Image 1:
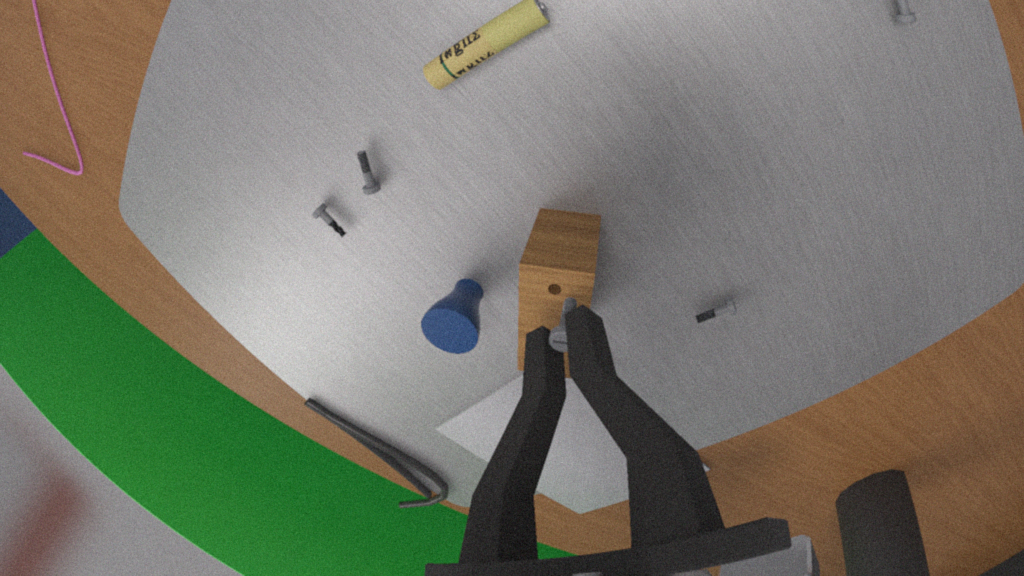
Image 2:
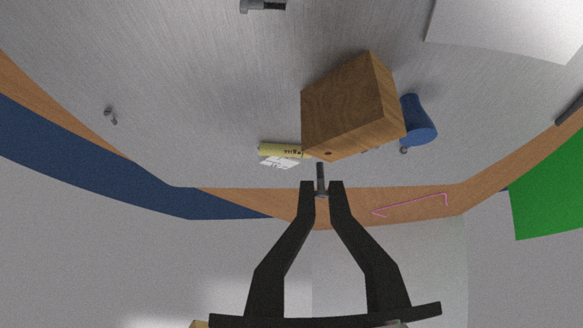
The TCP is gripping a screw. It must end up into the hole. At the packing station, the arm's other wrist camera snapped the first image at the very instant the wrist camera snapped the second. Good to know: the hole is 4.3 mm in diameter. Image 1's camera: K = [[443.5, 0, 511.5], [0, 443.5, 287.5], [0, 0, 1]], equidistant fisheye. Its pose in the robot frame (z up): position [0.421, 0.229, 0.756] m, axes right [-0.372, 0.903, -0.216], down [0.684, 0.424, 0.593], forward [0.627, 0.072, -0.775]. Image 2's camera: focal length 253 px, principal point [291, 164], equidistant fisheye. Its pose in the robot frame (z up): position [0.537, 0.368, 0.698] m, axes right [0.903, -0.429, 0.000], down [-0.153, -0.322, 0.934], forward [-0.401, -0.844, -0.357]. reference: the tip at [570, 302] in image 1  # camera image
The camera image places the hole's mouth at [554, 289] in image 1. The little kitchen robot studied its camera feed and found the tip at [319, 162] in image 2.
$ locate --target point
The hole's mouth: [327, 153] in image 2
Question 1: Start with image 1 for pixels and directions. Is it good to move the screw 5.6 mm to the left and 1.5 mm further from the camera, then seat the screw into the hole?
Yes. It's already straight, so go ahead.
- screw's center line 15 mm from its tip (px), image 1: [563, 336]
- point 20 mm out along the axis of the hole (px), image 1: [544, 332]
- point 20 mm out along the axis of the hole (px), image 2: [329, 190]
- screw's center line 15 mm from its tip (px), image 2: [321, 192]
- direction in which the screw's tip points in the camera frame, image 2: [-0.01, -0.93, 0.36]
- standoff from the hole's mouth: 6.5 mm
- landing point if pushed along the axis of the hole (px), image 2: [319, 151]
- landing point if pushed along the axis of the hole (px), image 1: [573, 289]
